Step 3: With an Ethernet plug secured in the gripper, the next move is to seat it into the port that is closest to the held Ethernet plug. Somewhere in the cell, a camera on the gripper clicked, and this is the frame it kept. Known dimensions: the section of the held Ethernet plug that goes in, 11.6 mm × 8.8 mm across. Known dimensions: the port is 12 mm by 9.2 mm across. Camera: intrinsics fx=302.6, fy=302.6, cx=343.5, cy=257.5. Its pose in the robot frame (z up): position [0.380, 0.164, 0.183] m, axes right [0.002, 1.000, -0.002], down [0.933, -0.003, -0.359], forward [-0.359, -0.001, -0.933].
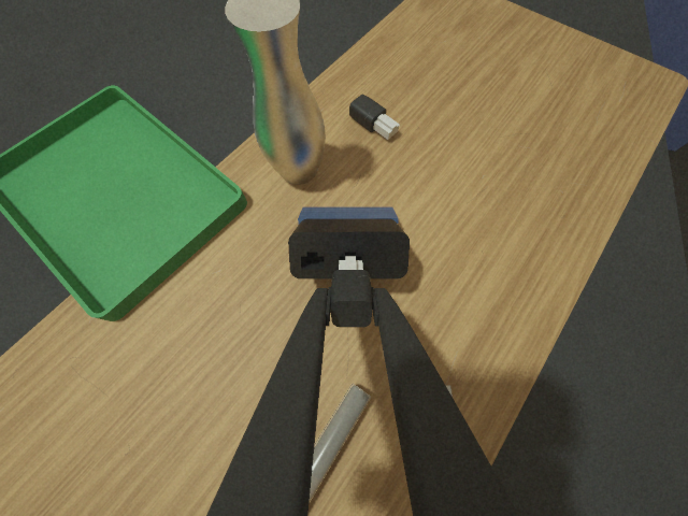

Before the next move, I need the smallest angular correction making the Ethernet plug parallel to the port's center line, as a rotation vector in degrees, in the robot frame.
[0, -11, 0]
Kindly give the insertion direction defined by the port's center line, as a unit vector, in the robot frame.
[-0.62, 0.00, -0.78]
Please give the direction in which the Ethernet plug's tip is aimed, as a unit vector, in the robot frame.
[-0.76, 0.01, -0.65]
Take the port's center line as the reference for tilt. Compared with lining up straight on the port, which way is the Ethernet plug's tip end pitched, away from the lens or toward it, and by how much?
Toward the lens, 11.1°
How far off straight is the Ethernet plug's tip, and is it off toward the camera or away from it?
11.1°, toward the camera
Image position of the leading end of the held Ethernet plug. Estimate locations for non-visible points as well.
(350, 265)
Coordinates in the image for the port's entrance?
(350, 262)
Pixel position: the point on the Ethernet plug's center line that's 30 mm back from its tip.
(351, 301)
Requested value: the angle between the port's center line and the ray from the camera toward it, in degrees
18.5°
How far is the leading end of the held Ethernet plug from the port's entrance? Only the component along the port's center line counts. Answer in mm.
5.0 mm
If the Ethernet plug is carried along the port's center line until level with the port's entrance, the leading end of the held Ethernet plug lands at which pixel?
(350, 262)
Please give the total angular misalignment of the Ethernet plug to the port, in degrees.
11.1°
